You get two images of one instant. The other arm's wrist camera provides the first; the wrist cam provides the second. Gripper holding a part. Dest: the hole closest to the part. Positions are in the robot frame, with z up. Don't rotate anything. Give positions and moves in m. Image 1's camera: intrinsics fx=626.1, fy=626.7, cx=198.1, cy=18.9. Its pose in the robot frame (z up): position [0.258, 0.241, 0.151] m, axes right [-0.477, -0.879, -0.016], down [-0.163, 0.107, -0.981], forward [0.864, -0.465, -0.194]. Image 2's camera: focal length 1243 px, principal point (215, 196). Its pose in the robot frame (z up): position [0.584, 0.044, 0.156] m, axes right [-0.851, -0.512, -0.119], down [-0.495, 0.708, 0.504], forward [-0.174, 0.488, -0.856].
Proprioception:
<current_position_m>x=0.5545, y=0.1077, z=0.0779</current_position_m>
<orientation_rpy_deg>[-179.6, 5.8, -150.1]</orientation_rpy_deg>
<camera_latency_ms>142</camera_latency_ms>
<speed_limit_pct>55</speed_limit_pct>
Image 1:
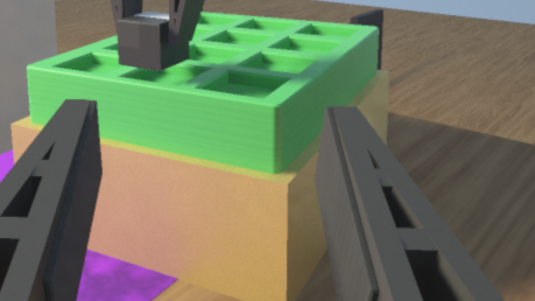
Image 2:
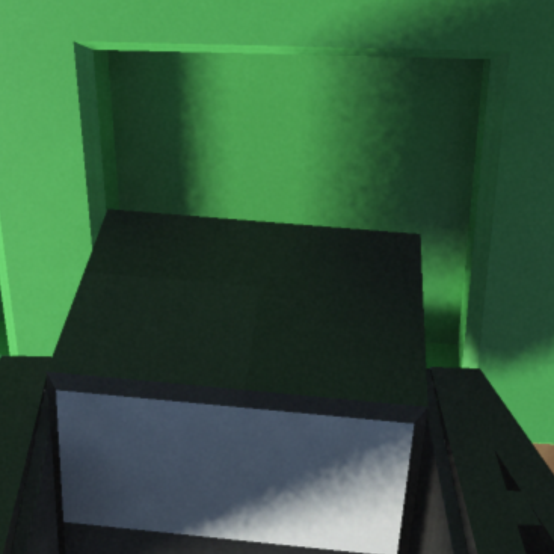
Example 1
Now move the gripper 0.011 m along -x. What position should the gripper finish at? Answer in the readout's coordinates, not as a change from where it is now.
x=0.5435, y=0.1077, z=0.0779
